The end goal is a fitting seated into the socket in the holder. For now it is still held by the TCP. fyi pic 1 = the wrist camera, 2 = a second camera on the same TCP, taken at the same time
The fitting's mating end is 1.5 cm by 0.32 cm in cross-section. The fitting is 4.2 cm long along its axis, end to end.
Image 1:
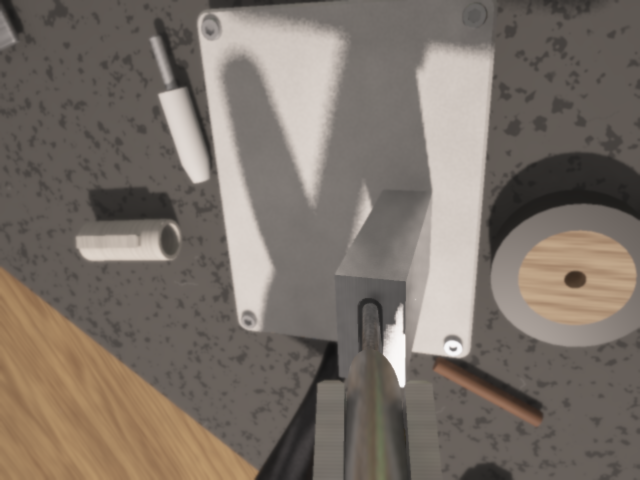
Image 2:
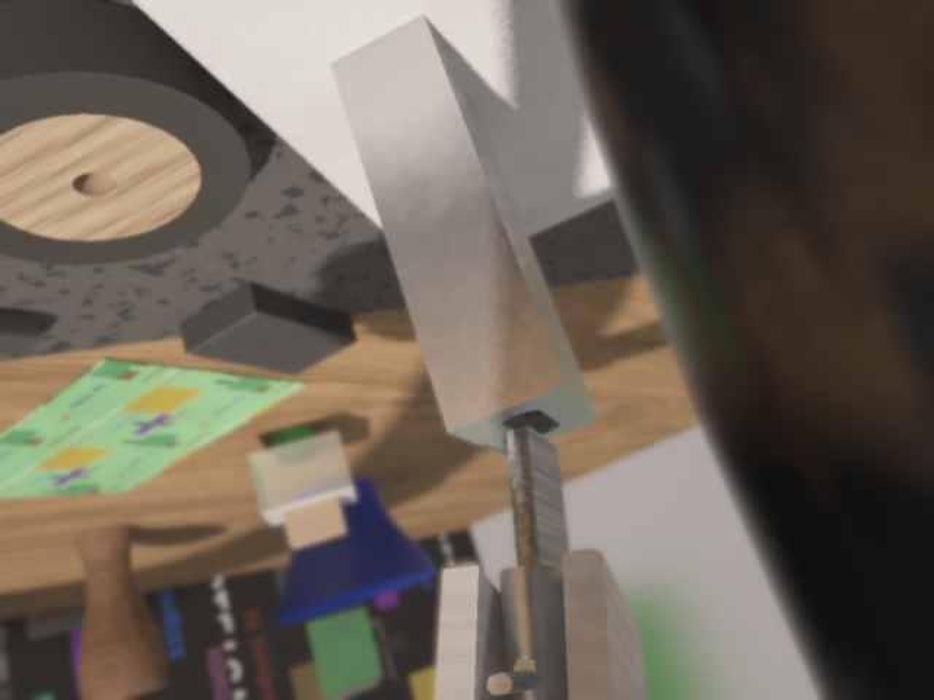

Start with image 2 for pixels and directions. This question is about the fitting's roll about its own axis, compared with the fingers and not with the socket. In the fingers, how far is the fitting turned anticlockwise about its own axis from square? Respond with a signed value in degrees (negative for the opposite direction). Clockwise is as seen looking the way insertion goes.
5

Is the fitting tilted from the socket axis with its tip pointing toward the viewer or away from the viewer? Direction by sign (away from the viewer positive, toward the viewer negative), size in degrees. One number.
5

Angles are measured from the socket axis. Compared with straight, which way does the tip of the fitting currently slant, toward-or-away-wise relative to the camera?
Away from the camera

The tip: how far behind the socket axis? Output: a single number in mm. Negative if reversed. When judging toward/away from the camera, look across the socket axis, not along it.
1.8

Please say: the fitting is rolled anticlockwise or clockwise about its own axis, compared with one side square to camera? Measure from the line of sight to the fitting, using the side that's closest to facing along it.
anticlockwise

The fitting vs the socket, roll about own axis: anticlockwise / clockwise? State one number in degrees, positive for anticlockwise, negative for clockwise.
5

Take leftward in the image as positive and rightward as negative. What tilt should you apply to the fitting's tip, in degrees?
13°

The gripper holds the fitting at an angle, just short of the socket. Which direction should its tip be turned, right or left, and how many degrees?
Left, 13 degrees

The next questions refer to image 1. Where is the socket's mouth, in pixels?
[370, 332]

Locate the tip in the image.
[372, 329]

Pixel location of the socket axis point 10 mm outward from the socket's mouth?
[360, 360]

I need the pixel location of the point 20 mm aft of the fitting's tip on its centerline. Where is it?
[374, 403]

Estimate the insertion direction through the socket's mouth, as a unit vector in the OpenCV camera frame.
[0.29, -0.40, 0.87]

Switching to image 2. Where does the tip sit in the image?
[532, 438]

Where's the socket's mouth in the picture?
[531, 425]

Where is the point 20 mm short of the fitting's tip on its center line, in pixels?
[548, 593]

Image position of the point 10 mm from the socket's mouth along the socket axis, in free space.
[557, 497]

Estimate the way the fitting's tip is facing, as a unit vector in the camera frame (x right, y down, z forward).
[-0.07, -0.92, 0.38]

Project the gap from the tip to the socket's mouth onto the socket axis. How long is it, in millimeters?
1.3 mm

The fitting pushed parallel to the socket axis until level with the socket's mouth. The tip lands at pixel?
[529, 429]

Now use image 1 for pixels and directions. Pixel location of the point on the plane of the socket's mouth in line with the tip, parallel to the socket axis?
[374, 326]

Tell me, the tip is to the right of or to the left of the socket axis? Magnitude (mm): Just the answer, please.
right, 0.3 mm

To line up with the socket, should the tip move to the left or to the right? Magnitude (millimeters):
left, 0.3 mm

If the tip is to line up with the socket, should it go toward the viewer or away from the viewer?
away
